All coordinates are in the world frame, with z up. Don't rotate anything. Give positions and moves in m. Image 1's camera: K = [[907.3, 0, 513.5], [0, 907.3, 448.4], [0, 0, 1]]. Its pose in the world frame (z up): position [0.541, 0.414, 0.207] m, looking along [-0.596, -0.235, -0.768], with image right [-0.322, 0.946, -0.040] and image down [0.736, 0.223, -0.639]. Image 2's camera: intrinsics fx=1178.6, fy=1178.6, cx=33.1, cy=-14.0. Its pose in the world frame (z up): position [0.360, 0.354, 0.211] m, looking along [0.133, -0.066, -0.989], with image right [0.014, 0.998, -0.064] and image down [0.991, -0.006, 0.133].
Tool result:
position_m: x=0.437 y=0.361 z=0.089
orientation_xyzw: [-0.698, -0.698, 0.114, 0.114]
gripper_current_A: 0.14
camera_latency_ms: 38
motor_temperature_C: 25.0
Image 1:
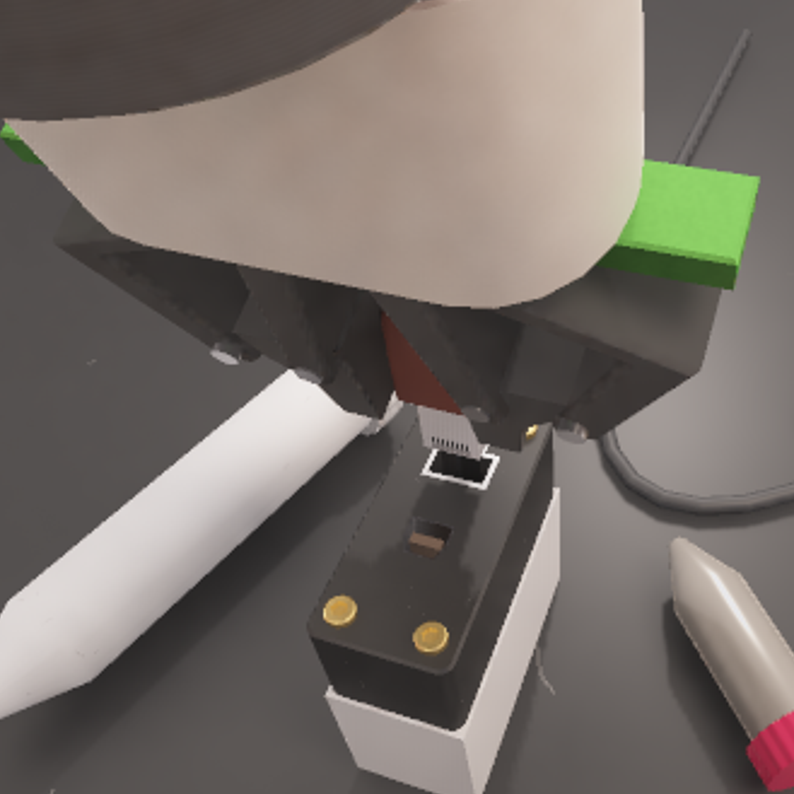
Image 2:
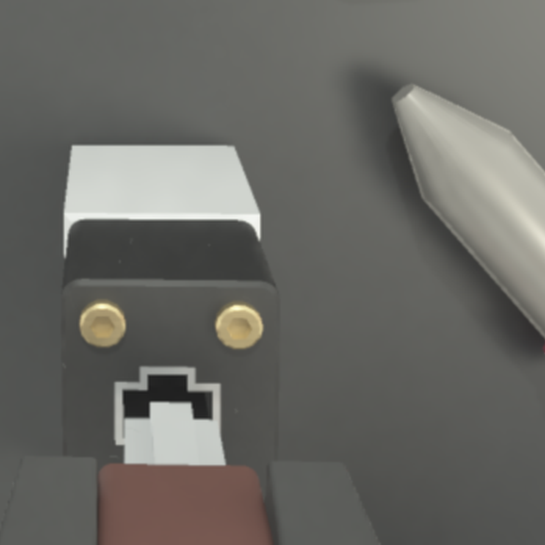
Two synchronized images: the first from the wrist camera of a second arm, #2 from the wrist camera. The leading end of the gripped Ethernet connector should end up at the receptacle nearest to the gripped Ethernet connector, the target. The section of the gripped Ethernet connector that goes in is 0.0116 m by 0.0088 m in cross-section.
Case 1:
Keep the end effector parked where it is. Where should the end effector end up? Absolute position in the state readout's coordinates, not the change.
x=0.437 y=0.361 z=0.089
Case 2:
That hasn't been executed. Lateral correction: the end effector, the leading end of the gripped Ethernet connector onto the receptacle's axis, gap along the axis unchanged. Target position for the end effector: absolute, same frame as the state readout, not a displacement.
x=0.437 y=0.361 z=0.089
